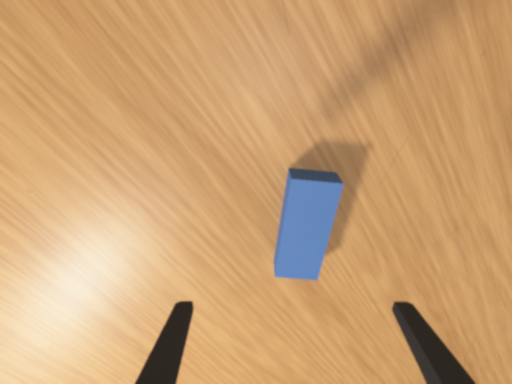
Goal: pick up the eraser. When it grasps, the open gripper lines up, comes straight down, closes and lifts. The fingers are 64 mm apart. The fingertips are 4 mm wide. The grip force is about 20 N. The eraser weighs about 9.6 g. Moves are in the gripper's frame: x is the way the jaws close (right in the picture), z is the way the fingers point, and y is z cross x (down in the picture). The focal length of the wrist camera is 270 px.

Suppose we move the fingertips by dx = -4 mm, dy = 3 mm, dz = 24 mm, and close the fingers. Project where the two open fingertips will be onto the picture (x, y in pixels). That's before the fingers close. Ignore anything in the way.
(197, 260) and (355, 260)

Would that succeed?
No.
